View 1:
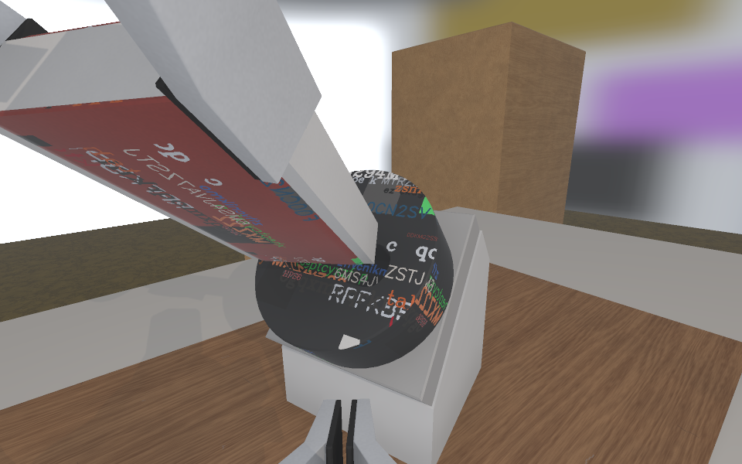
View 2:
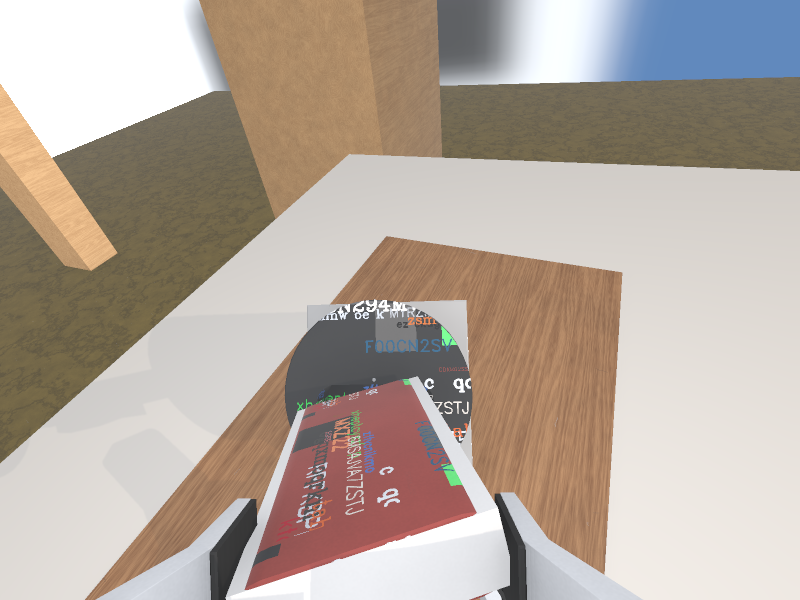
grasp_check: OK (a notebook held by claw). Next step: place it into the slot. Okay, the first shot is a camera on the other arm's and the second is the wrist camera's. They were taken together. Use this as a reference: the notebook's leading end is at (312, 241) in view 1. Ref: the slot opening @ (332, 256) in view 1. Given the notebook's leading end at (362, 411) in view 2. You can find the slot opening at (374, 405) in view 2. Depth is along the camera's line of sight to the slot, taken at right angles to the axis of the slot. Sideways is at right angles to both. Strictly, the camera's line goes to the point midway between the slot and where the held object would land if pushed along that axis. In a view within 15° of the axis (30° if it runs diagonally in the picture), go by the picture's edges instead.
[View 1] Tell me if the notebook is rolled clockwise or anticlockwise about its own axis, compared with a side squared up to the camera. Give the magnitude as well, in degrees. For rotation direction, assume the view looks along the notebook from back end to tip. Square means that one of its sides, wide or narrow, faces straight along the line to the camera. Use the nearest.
Anticlockwise, 34.6 degrees
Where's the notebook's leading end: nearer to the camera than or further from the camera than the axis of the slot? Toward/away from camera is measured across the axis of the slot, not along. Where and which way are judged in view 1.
Further
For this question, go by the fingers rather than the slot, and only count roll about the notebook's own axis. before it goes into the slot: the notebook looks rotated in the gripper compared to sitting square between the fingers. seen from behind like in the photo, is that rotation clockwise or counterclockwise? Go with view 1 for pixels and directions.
counterclockwise
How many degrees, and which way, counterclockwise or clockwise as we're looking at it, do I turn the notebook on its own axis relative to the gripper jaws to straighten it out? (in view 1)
12.7 degrees clockwise
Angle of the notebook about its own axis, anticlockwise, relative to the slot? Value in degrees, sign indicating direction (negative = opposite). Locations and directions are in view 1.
13.0
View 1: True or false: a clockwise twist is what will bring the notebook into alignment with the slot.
True
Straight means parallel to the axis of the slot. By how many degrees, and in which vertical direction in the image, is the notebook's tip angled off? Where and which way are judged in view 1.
1.8° up
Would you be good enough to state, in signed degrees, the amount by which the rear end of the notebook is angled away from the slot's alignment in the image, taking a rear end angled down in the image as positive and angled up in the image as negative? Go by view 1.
+1.8°
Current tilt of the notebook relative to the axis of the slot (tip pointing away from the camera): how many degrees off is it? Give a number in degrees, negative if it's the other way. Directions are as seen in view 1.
15.8
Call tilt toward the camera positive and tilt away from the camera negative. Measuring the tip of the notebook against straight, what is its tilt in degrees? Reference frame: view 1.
-15.8°
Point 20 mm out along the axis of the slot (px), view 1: (314, 238)
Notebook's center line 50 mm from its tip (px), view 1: (264, 201)
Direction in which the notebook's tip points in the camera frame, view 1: [0.22, 0.35, 0.91]
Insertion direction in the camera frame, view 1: [0.38, 0.52, 0.77]
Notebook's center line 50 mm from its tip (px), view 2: (365, 455)
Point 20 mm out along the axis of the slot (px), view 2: (367, 413)
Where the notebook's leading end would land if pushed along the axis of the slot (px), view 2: (368, 405)
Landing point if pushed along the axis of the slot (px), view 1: (327, 255)
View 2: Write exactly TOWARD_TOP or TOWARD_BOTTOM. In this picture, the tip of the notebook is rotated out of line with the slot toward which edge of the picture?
TOWARD_TOP
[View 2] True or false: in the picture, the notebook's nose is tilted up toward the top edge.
True
